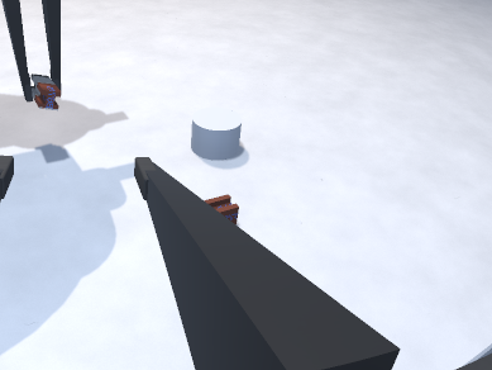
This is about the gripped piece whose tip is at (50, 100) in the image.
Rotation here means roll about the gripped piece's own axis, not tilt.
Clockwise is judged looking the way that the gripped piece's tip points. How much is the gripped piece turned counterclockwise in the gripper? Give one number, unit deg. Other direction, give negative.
18
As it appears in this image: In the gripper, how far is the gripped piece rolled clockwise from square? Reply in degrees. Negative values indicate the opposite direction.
18
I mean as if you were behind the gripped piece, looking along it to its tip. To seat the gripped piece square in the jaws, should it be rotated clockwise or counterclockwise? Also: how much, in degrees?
18° clockwise
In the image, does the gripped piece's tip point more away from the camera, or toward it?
Toward
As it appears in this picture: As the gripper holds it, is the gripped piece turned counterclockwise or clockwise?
Clockwise
